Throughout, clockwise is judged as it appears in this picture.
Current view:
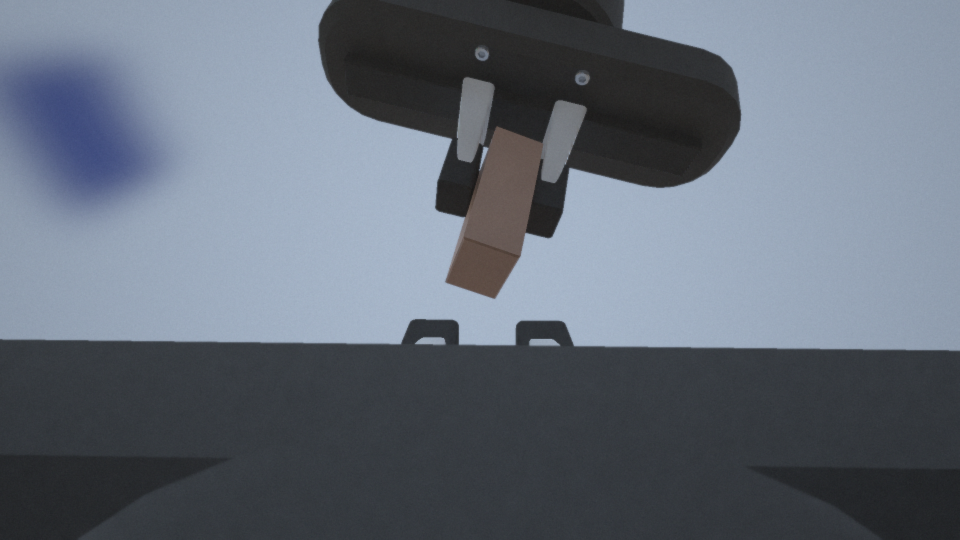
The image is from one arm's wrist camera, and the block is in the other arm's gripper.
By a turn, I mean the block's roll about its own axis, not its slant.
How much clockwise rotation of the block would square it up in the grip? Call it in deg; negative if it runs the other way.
-7

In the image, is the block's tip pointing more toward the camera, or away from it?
Toward
